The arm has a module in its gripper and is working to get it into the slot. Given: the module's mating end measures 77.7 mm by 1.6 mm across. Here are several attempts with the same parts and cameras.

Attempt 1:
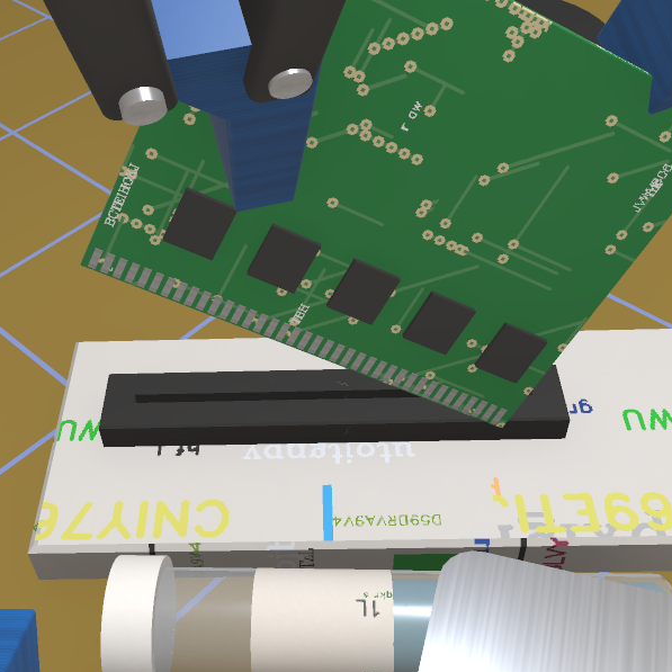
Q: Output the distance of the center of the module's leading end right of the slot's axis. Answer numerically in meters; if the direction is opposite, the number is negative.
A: -0.005
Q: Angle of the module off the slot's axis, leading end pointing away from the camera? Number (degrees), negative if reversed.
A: -12
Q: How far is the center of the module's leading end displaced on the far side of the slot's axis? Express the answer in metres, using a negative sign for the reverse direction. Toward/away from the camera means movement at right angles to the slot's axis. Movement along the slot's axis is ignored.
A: -0.015
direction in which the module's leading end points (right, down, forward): [-0.44, 0.75, 0.50]

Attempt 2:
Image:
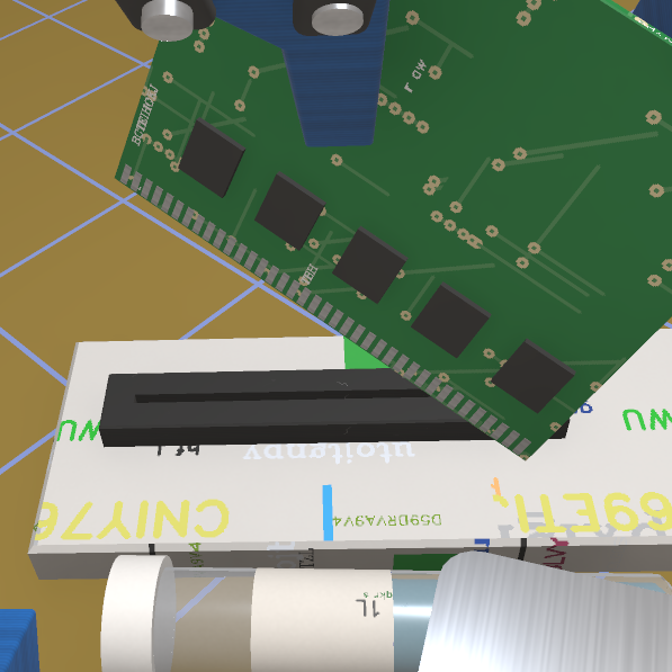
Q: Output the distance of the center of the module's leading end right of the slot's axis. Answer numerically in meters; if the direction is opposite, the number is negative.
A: -0.002
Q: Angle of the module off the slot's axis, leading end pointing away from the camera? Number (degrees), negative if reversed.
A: 2
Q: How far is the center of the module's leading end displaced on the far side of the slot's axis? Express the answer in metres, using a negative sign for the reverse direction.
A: -0.017
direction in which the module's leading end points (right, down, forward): [-0.36, 0.62, 0.69]

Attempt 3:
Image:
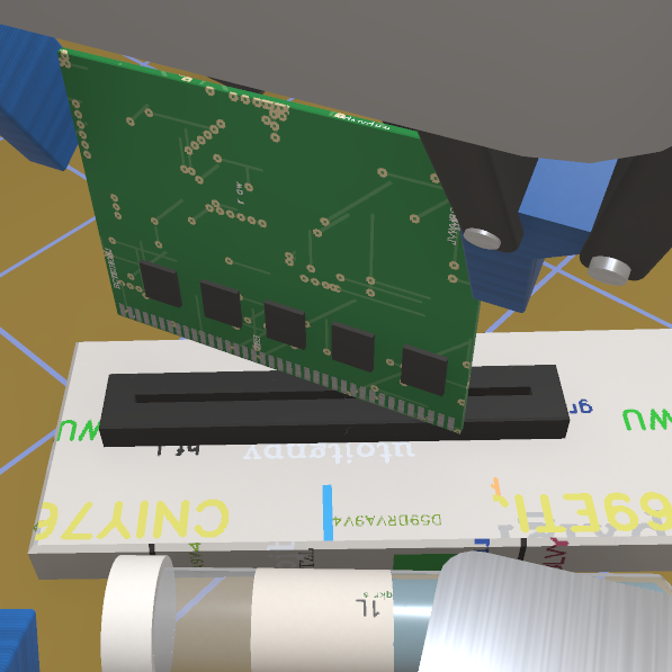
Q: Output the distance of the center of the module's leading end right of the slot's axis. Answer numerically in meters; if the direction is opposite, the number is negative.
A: -0.010
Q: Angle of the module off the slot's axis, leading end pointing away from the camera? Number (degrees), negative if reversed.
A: 0
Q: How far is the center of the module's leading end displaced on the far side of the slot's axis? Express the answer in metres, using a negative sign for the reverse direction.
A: 0.008
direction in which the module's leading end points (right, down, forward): [0.04, 0.70, 0.71]

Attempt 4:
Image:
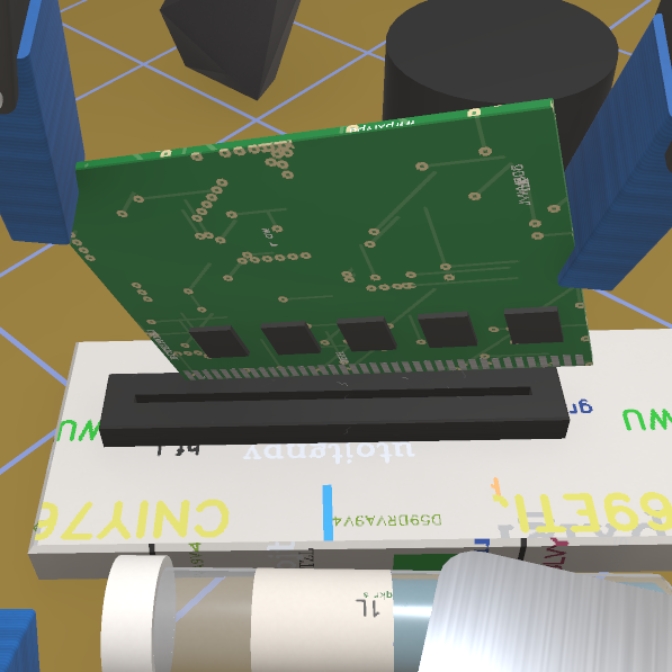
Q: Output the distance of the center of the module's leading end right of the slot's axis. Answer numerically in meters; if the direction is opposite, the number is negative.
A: 0.008
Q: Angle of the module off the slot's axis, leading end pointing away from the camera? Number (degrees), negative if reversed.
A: 12
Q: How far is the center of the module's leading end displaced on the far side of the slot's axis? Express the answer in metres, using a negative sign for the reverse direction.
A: -0.003
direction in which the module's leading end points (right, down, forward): [0.33, 0.52, 0.79]

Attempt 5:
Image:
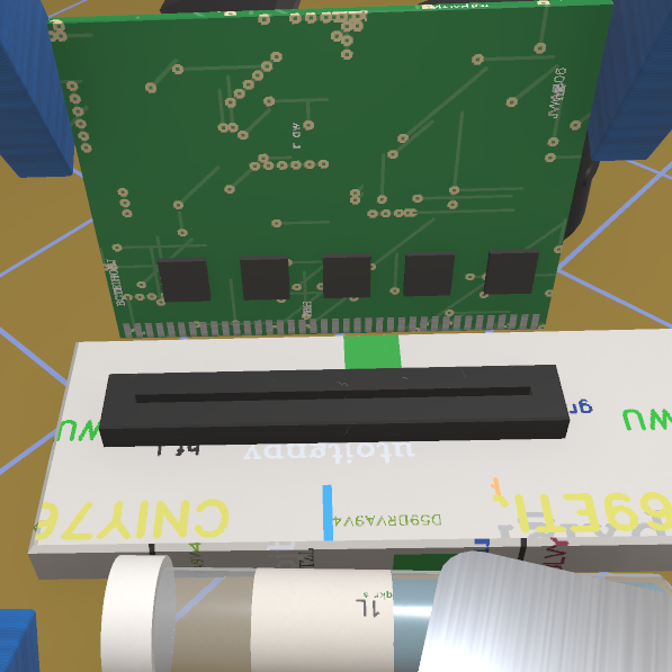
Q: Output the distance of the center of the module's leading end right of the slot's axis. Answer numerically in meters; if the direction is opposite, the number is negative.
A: 0.000
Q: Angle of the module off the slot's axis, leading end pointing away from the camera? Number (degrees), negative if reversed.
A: 0
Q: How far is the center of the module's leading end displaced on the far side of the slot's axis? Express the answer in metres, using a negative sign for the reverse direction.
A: 0.000
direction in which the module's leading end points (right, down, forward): [0.04, 0.70, 0.71]

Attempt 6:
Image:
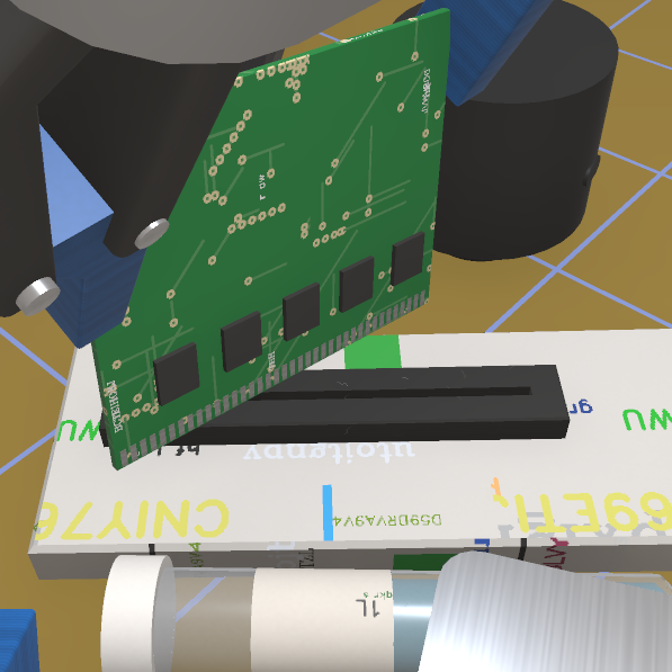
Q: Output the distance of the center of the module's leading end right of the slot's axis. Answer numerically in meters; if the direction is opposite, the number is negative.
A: -0.009
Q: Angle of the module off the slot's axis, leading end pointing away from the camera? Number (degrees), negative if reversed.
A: -9
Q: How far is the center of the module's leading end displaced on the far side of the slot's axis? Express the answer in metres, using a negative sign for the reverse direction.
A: 0.001
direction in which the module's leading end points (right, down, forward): [0.02, 0.80, 0.59]

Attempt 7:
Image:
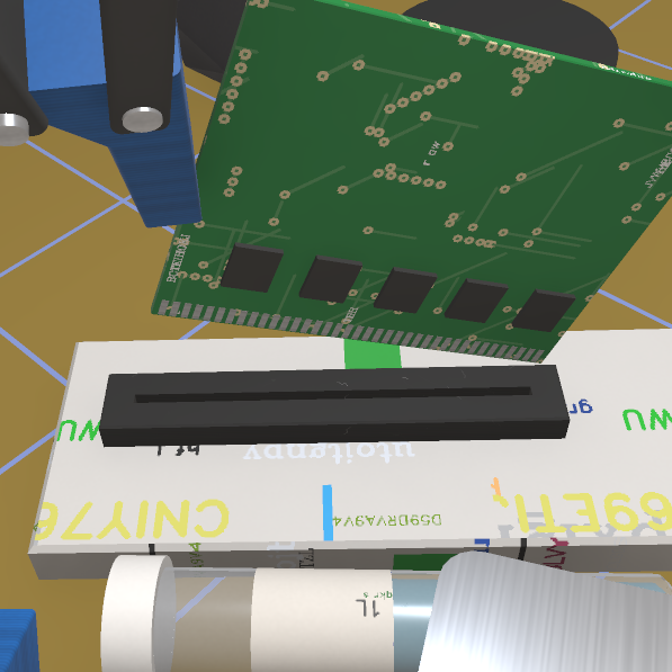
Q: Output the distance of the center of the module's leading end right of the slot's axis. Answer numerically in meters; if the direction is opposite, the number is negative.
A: 0.005
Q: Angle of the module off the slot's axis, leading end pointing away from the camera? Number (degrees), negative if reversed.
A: 1
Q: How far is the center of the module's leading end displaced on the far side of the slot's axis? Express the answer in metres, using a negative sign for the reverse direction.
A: 0.000
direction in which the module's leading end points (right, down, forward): [-0.31, 0.65, 0.69]
